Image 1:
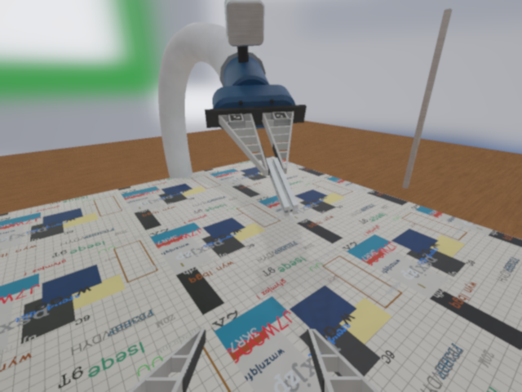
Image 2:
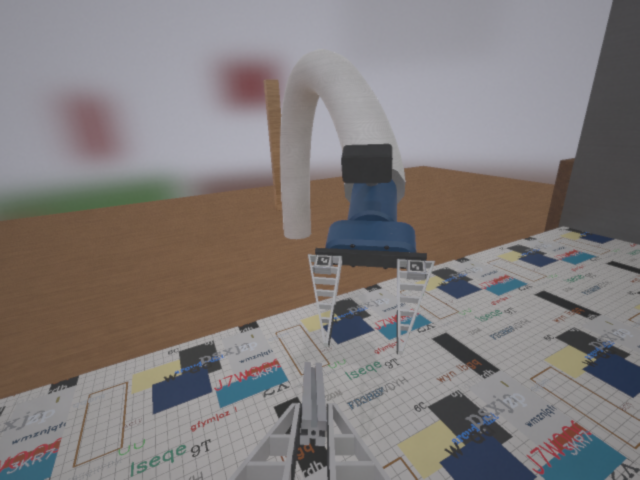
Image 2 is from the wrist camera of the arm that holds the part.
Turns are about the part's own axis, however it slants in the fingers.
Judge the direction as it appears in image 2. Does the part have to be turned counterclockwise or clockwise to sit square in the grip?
counterclockwise
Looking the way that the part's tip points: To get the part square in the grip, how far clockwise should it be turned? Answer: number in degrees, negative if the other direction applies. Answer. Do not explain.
-5.9
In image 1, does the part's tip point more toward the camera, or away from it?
toward
